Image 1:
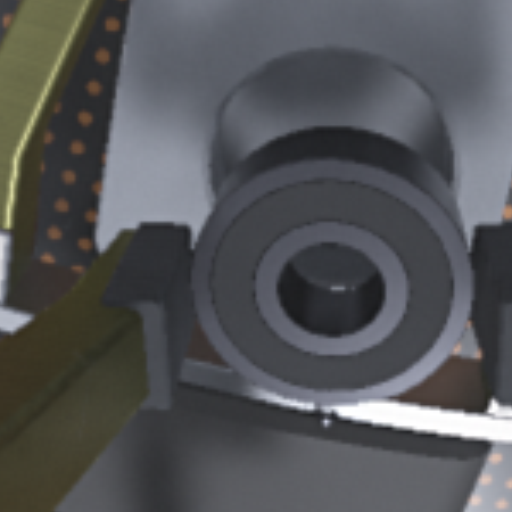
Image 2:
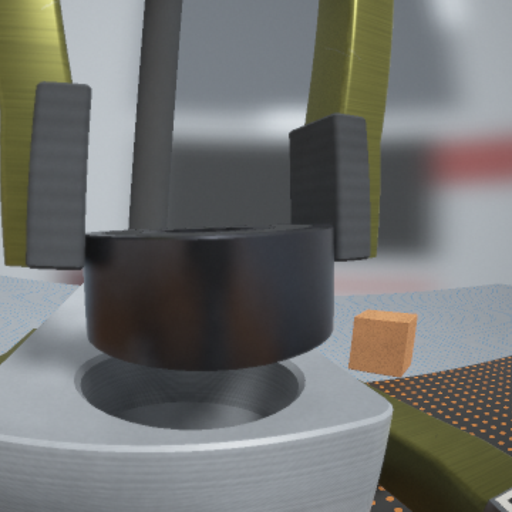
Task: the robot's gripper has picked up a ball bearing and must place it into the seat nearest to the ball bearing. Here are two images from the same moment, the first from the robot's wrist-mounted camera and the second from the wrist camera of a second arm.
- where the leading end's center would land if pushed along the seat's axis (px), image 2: (208, 390)
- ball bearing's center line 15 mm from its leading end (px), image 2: (207, 232)
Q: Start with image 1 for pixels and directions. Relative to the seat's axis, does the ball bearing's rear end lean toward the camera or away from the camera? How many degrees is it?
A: 0°
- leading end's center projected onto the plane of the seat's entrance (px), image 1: (336, 218)
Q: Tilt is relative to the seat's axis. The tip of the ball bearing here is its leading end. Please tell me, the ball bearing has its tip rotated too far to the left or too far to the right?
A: Too far to the right.
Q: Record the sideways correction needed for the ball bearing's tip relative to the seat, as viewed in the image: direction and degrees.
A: Left, 2°
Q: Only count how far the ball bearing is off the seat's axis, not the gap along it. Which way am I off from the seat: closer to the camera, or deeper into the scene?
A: Deeper into the scene.
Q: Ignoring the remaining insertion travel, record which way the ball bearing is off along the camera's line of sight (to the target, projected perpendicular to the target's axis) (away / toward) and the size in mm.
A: Away, 7.9 mm
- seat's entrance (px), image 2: (189, 374)
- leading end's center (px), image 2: (210, 325)
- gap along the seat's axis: 11.5 mm
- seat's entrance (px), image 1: (331, 172)
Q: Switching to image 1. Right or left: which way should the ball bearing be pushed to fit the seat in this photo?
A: It should be pushed to the left.
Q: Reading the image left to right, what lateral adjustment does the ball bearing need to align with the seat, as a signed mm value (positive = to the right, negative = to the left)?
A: -0.9 mm
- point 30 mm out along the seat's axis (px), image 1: (329, 247)
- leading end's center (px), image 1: (335, 246)
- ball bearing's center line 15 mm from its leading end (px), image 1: (331, 290)
